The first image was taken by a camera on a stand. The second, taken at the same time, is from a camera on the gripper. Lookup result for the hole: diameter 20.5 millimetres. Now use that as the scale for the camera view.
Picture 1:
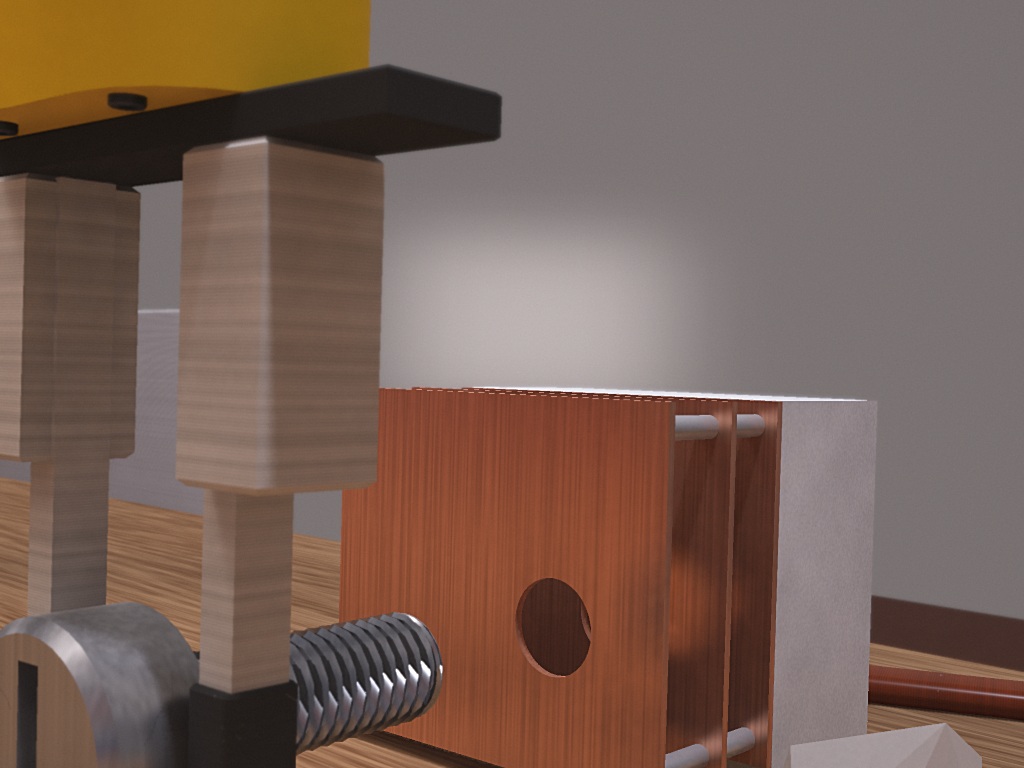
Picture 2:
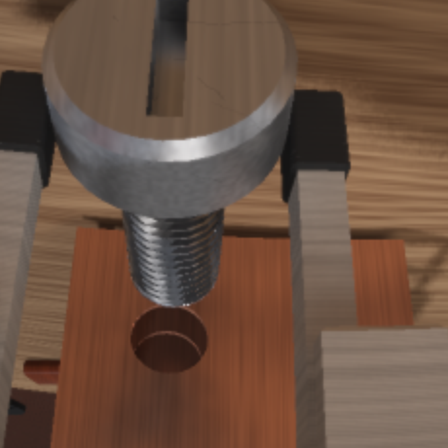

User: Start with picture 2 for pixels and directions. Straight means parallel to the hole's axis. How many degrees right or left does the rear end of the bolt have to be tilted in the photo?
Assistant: 3° right.
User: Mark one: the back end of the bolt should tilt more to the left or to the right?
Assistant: right
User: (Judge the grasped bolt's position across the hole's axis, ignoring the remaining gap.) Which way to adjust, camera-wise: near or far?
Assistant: Near.
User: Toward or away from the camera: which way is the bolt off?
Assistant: Away from the camera
